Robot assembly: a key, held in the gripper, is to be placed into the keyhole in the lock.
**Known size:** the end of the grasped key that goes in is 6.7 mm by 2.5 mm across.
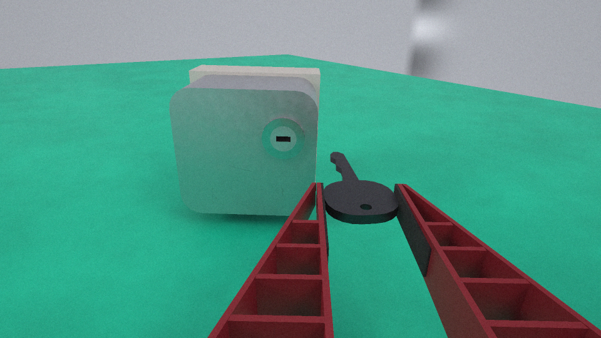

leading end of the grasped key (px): (335, 154)
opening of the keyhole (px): (283, 139)
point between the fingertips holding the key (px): (357, 194)
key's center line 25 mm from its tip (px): (346, 176)
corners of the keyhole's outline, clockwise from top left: (276, 136), (290, 136), (290, 141), (276, 141)
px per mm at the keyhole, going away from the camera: 2.0
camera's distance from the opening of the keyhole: 16.5 cm
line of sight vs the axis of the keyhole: 20 deg
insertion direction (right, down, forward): [0.02, -0.41, 0.91]
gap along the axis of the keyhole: 1.4 mm
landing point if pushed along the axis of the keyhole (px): (334, 153)

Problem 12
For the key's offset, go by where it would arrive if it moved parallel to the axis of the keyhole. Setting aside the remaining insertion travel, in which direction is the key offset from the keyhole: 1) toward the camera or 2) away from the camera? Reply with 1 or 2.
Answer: 2

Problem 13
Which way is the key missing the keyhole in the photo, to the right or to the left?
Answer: It's missing it to the right.

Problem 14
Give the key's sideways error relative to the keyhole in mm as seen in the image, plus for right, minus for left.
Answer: +24.9 mm

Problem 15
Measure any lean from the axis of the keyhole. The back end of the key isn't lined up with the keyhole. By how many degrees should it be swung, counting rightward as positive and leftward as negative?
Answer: -7°

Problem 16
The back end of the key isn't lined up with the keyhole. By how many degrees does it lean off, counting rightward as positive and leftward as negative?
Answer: +7°
